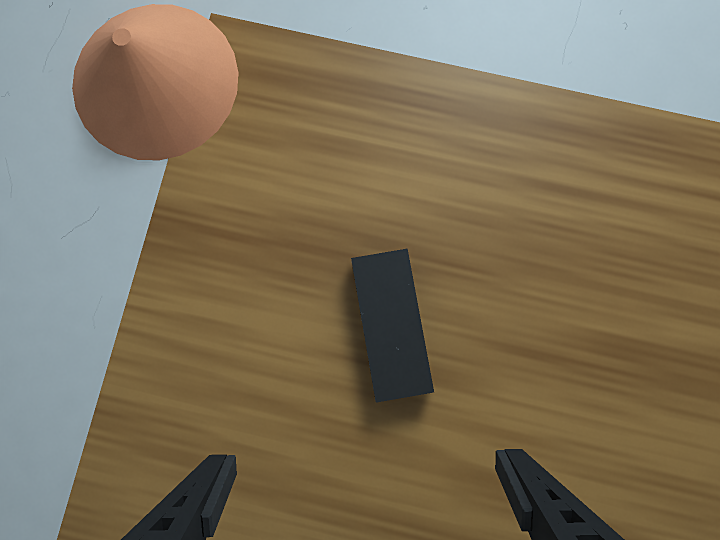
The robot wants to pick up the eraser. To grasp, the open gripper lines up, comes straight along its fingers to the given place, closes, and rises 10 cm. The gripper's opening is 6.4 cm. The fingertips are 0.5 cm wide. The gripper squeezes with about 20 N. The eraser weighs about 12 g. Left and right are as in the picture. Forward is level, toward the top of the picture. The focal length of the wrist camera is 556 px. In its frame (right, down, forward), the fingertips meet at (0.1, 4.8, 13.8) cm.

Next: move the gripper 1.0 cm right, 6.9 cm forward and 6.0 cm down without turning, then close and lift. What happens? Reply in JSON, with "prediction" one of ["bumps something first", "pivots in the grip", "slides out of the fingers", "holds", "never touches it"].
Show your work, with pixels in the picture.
Open fingertips: (306, 239) and (478, 235)
Their height above the table: 2.1 cm
Way in: clear.
Between the pads: nothing. They close 2.3 cm to the side of it.
Answer: {"prediction": "never touches it"}

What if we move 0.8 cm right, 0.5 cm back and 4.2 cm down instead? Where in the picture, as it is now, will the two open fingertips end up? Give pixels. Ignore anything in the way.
(289, 453) and (488, 450)

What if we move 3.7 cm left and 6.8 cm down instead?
(179, 426) and (352, 422)

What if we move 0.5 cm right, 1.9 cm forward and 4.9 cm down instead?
(285, 377) and (473, 373)

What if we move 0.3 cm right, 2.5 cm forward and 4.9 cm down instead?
(279, 357) and (466, 353)

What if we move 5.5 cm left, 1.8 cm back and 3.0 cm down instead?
(74, 506) and (289, 502)
